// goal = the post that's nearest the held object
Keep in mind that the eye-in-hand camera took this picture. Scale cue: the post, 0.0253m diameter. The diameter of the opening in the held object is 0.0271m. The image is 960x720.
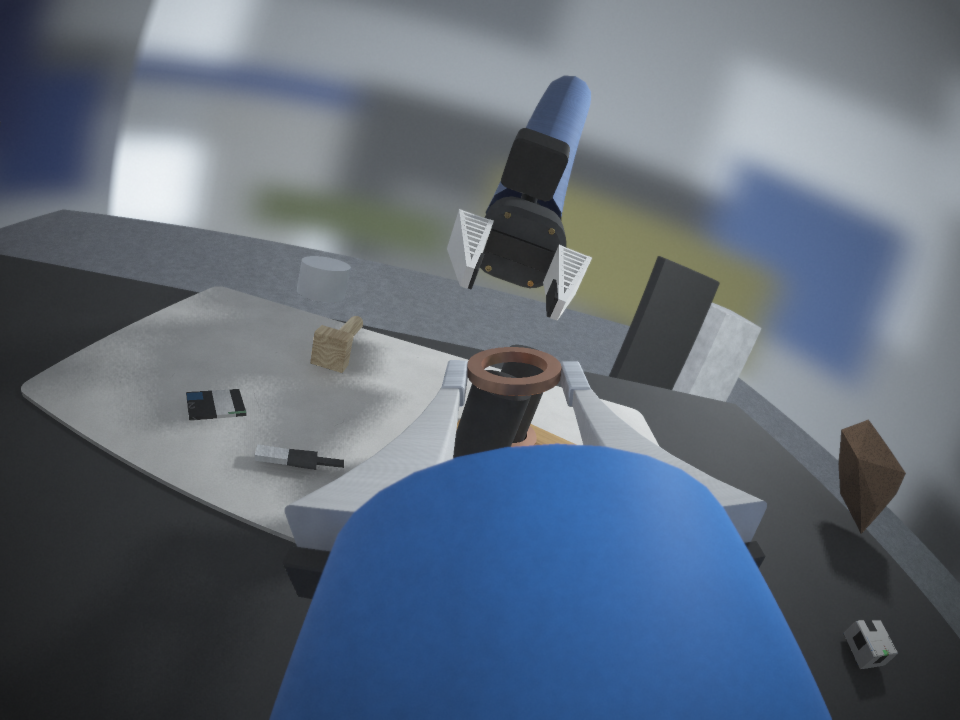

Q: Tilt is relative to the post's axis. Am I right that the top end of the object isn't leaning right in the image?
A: Yes

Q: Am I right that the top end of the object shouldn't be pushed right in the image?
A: No

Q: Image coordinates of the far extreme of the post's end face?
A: [507, 373]

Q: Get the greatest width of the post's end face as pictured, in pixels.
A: 60 px

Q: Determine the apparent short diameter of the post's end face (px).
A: 25 px

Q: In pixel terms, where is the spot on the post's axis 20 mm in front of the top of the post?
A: [518, 341]

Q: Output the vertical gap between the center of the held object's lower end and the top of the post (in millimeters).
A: 5.6 mm

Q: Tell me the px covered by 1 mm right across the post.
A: 2.4

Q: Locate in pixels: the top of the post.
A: [503, 384]

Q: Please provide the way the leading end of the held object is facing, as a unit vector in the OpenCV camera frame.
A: [0.00, 0.92, 0.39]

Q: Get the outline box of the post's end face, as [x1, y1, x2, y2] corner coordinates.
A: [474, 369, 531, 400]

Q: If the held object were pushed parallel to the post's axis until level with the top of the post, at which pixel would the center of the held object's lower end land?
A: [509, 386]

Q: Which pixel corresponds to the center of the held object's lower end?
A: [514, 374]

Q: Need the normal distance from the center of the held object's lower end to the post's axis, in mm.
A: 2.9 mm
